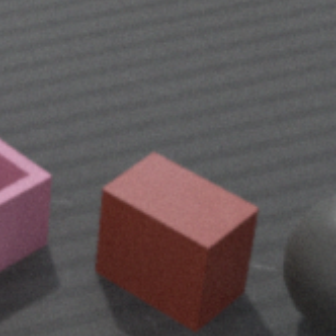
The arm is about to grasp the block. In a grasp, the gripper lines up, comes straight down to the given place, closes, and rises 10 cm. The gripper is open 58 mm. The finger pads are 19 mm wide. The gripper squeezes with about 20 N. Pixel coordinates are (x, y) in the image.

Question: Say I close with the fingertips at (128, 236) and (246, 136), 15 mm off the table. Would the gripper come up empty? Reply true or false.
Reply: true
